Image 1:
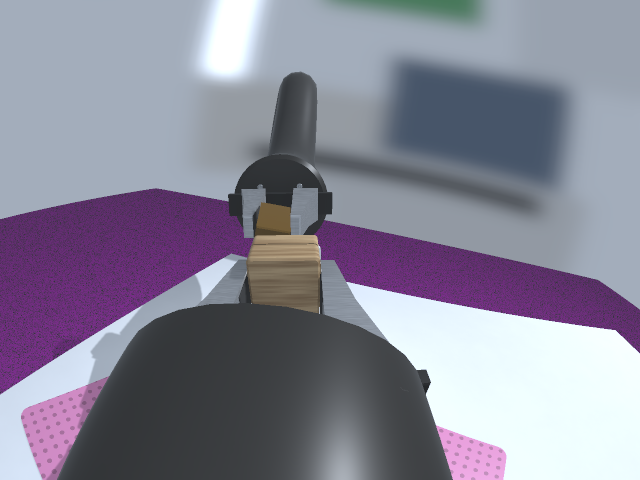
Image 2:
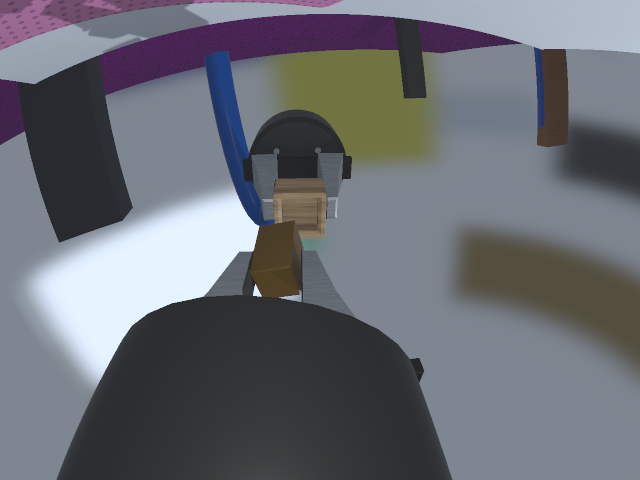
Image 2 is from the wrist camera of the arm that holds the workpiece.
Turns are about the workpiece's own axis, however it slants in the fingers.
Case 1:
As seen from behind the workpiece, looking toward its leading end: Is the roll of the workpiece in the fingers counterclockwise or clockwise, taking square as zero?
Counterclockwise

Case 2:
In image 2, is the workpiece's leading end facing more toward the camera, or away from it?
Away

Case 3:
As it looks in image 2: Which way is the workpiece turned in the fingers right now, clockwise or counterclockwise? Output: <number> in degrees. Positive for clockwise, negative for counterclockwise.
-13
